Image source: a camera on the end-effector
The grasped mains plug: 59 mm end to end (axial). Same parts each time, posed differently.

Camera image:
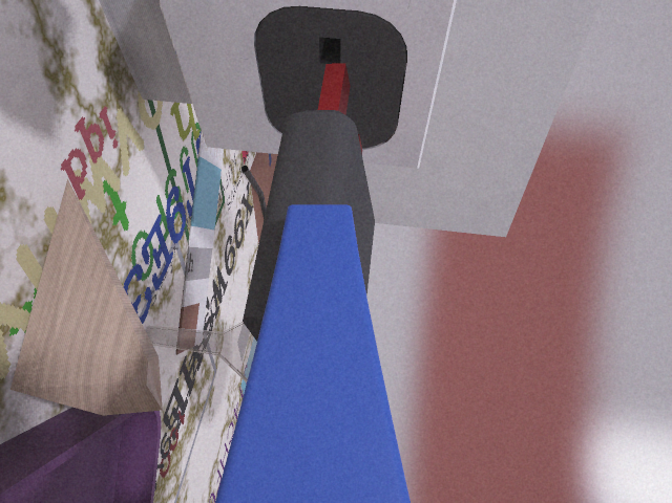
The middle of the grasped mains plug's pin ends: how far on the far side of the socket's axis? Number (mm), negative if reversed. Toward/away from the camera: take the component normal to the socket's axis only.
-6
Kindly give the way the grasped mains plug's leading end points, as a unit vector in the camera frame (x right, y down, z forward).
[0.13, -0.90, 0.42]

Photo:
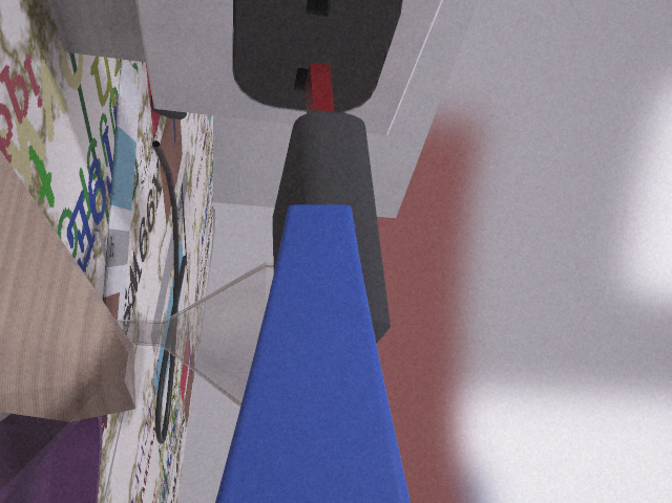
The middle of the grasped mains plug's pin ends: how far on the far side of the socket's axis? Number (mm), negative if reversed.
6
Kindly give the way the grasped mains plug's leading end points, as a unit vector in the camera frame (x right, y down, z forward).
[-0.08, -0.91, 0.42]
